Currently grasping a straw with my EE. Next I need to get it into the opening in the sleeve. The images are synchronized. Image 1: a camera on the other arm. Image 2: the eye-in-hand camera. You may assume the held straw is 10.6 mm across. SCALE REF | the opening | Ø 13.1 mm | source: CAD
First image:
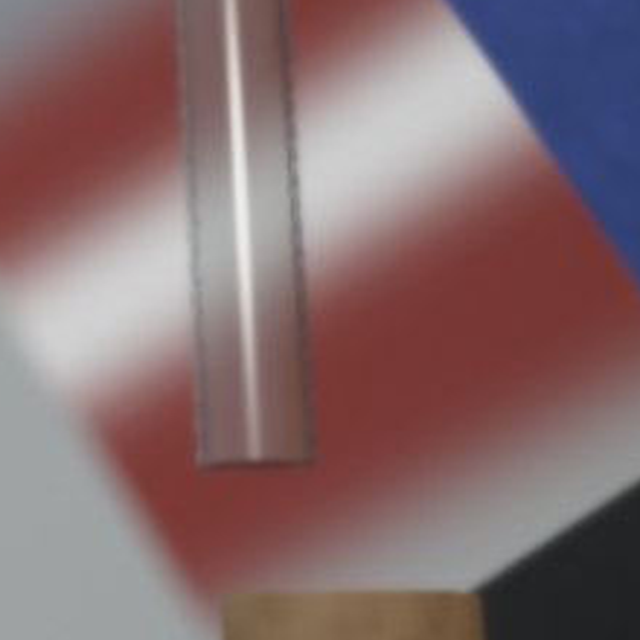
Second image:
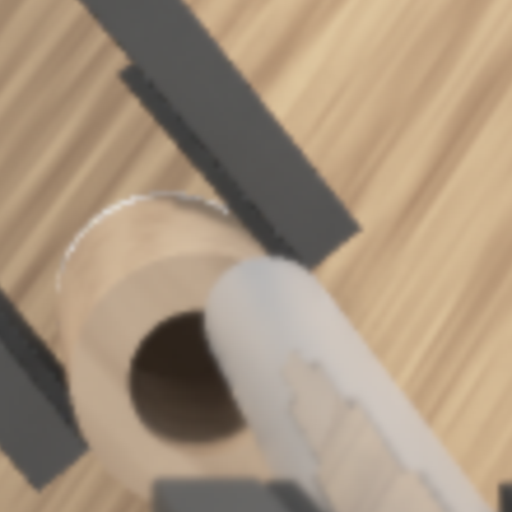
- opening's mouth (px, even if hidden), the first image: (347, 594)
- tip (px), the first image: (257, 465)
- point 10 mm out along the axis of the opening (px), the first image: (340, 487)
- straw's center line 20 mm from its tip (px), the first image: (245, 255)
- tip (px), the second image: (268, 320)
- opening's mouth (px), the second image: (202, 383)
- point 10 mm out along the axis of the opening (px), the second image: (214, 411)
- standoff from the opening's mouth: 11.7 mm
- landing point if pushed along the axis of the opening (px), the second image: (251, 292)
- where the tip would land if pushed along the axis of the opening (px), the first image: (263, 593)
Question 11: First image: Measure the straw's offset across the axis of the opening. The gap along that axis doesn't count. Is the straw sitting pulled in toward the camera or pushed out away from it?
Pulled in toward the camera, 5.6 mm.
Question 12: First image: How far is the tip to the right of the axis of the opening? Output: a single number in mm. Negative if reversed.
-7.4
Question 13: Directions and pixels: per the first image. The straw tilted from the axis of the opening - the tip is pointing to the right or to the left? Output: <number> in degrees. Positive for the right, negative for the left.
0
